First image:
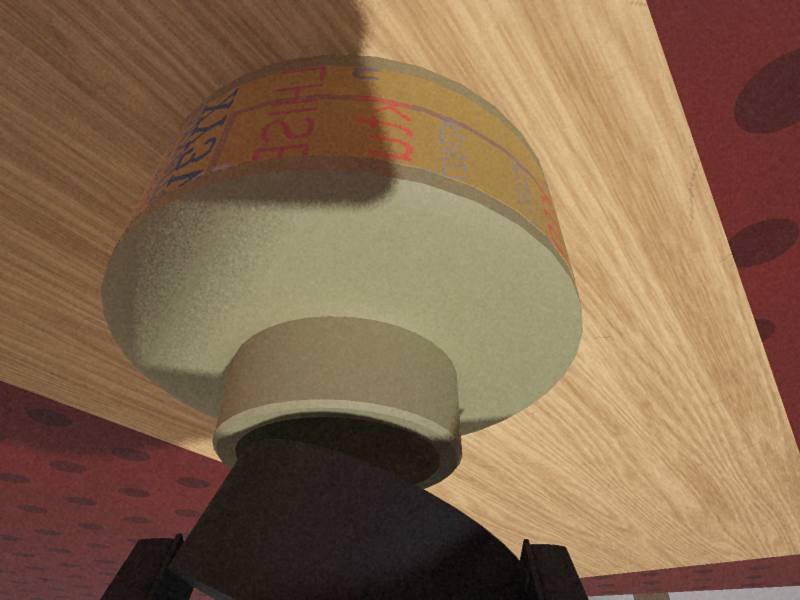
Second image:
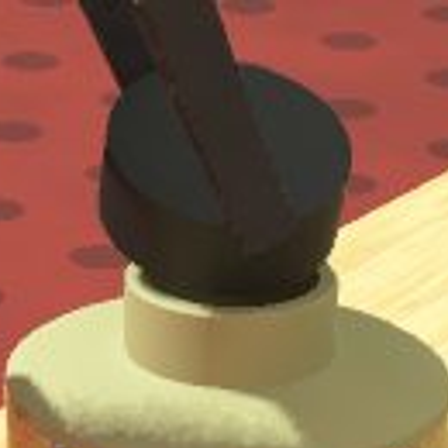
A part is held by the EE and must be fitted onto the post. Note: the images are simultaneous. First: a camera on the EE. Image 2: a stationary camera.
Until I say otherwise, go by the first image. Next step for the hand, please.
Swing the part's rear end 22 degrees right, pivoting on its leading end. Shift the part 0.0067 m left and 0.0013 m away from the camera. Then push it straight on.
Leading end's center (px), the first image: (378, 523)
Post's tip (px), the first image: (339, 461)
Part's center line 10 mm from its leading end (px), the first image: (348, 593)
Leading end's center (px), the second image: (218, 213)
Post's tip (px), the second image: (232, 274)
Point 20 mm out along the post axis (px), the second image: (235, 172)
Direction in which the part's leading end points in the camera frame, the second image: [-0.14, 0.60, 0.79]
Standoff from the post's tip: 0.0096 m
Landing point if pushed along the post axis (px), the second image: (216, 261)
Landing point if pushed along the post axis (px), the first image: (380, 460)
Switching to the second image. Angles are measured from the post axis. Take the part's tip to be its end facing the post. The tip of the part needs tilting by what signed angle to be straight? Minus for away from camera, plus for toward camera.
+21°
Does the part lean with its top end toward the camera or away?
toward
